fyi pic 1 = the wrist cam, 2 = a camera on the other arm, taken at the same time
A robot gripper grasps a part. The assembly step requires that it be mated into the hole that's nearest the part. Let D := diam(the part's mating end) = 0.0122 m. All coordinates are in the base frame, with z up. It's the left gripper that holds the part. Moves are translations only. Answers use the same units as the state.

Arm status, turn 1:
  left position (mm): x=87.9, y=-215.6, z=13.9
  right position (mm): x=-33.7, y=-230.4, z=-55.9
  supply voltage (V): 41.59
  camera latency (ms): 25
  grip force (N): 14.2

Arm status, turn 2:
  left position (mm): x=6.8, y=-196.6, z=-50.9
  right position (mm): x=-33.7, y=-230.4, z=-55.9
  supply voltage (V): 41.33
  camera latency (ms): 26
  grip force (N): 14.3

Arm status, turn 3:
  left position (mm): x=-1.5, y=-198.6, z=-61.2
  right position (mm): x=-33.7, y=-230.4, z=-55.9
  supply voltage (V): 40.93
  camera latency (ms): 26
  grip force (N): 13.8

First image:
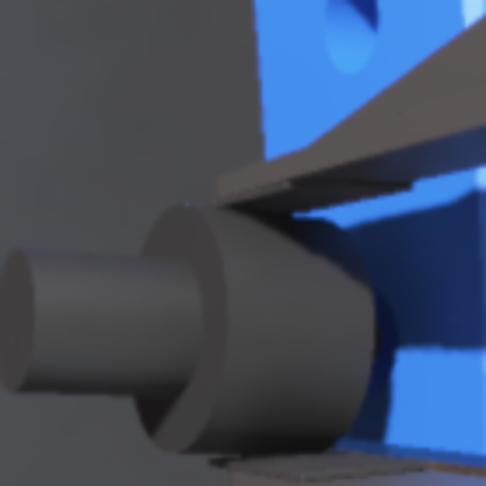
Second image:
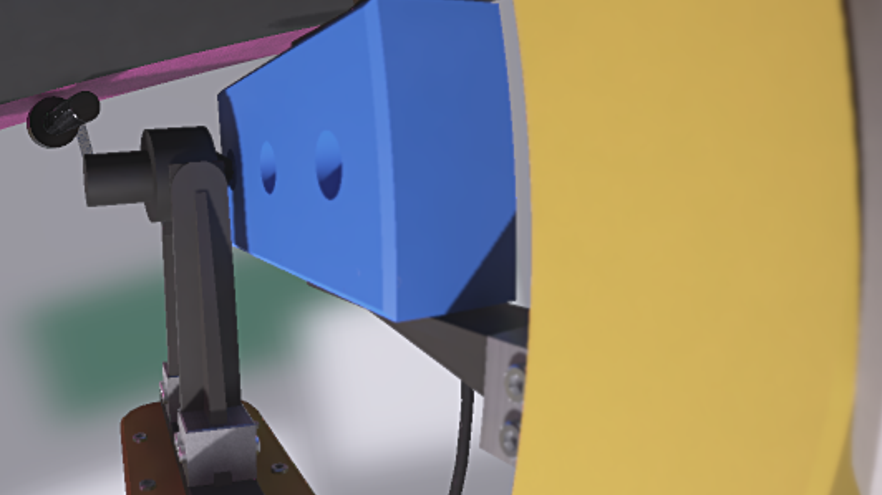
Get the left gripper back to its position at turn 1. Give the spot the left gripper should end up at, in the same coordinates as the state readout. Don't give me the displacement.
x=87.9, y=-215.6, z=13.9
